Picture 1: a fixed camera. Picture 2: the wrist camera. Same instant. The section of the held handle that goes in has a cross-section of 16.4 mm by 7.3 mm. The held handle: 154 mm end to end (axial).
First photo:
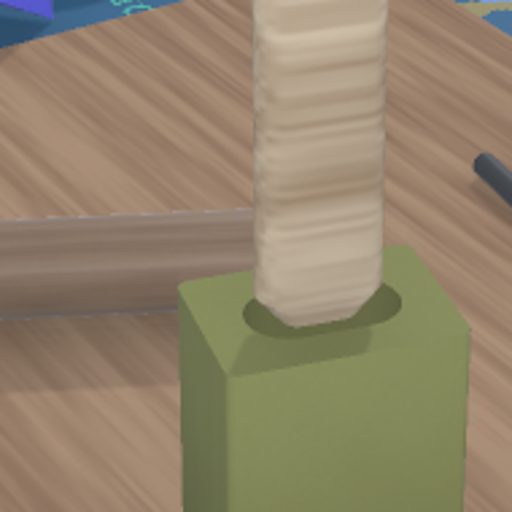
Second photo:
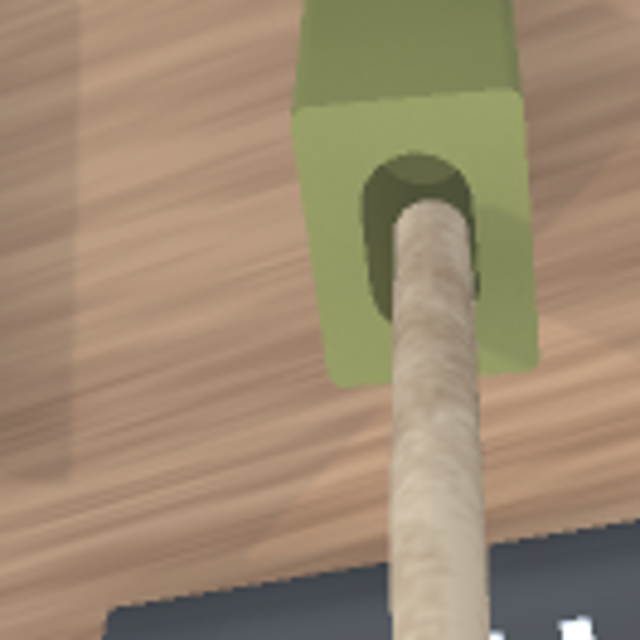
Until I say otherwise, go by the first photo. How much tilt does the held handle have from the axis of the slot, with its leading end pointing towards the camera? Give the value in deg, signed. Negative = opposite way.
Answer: 0
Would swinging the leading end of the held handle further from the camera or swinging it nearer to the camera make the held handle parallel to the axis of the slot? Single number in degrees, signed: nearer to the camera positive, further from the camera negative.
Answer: 0
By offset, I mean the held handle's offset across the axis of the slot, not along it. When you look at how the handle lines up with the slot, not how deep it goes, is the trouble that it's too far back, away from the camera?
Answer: No
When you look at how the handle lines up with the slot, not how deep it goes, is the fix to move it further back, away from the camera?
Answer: Yes
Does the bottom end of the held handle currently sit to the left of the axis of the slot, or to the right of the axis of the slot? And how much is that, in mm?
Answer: Left, 0.6 mm
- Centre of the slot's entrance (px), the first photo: x=322, y=307
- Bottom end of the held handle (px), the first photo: x=318, y=313
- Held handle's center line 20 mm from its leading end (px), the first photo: x=319, y=173
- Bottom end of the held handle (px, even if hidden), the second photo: x=435, y=255
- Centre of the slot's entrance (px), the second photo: x=420, y=246
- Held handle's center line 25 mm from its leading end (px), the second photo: x=437, y=385
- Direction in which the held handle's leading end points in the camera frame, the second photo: [-0.01, -0.66, 0.75]
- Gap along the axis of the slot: 0.2 mm
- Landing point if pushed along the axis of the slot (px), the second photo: x=435, y=254
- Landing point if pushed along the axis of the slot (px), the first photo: x=318, y=314
